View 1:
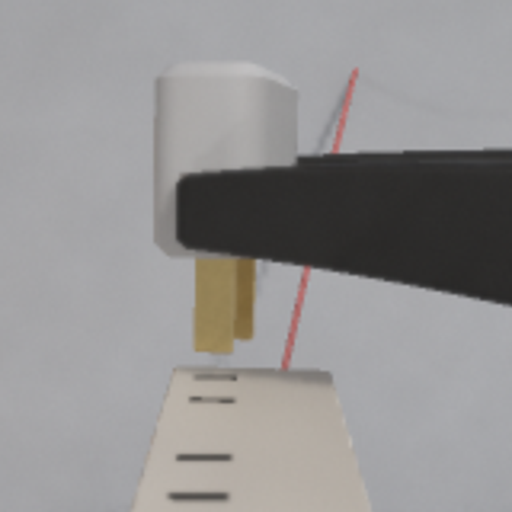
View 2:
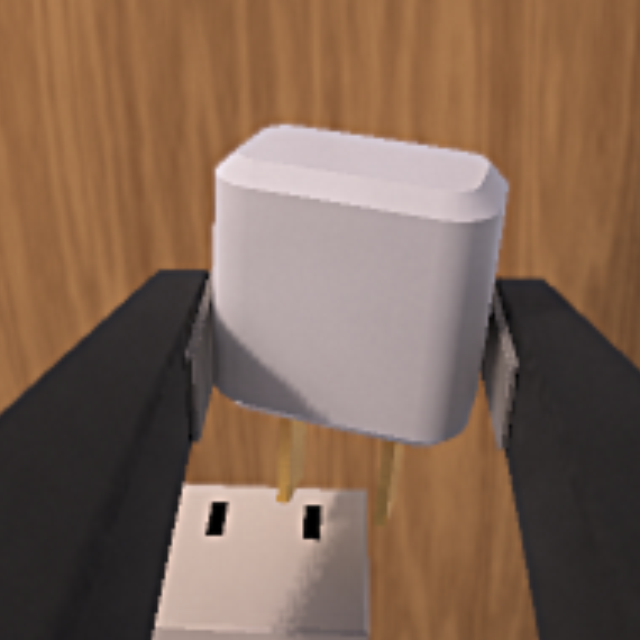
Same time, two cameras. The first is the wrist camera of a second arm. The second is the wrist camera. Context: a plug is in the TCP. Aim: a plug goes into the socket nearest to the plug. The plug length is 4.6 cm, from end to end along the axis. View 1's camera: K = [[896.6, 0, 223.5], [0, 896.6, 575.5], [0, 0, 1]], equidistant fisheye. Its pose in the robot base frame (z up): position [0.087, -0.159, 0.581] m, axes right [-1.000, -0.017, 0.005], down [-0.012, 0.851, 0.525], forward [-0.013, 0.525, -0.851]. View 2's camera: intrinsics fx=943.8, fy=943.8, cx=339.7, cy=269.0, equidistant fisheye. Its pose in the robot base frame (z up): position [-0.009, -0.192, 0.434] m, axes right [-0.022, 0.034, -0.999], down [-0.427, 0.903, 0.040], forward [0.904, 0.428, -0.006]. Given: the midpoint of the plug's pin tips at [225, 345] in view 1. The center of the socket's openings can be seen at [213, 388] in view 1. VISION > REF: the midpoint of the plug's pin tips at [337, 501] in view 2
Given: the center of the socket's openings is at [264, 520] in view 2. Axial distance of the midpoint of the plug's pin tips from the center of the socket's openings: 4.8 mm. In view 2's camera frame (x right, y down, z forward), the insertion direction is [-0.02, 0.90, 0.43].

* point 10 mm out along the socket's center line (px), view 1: [214, 328]
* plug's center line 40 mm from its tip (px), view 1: [230, 109]
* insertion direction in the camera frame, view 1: [-0.02, 0.88, 0.48]
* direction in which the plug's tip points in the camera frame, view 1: [-0.02, 0.90, 0.44]
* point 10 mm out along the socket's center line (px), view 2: [262, 460]
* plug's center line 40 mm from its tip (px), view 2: [360, 211]
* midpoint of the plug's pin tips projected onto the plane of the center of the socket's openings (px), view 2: [336, 529]
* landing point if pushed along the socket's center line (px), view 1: [224, 372]
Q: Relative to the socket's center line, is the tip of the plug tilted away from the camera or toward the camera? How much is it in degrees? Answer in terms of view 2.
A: away, 0.3°
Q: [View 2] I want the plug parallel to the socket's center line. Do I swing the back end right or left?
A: left
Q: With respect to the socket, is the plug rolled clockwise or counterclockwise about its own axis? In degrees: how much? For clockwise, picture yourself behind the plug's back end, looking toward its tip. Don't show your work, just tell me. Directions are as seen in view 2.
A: clockwise, 15.4°
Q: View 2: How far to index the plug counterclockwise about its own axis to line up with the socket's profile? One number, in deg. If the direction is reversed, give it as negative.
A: 15.4
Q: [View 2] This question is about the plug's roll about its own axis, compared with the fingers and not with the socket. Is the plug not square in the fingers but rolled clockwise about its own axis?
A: yes
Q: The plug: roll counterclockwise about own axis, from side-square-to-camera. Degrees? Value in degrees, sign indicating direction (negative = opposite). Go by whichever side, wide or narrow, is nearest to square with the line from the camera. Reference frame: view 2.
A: -13.2
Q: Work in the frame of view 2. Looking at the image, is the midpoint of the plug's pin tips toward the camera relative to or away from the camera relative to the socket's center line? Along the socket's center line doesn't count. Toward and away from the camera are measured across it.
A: toward
